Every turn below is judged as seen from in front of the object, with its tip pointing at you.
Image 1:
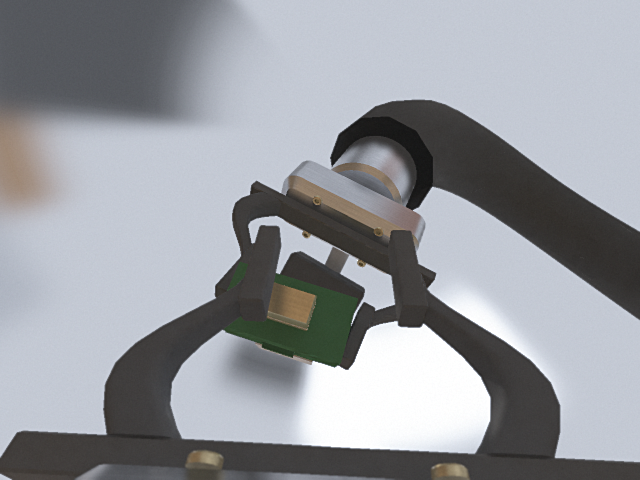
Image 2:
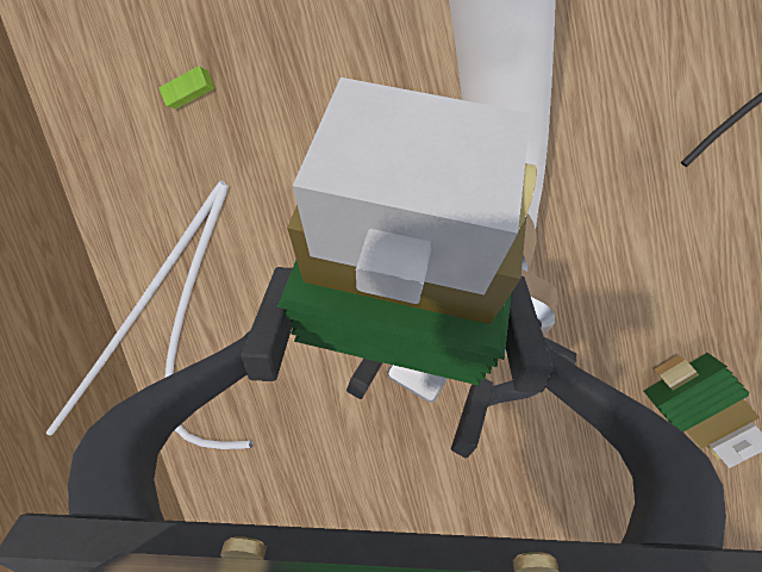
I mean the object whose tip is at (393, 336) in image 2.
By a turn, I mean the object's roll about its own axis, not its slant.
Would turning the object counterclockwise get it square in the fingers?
No
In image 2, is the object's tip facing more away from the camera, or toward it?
Away
